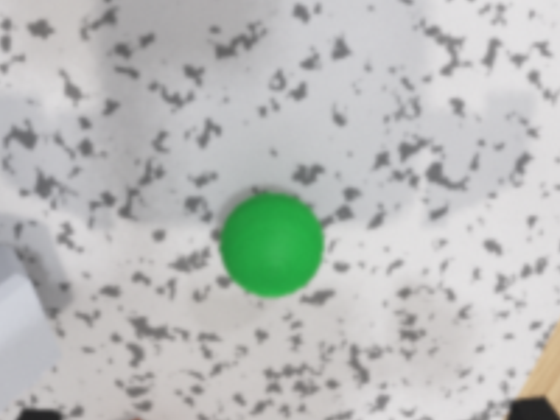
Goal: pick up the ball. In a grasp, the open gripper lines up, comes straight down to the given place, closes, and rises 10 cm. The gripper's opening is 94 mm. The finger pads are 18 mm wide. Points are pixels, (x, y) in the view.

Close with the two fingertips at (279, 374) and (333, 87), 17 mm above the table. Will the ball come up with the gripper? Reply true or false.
true
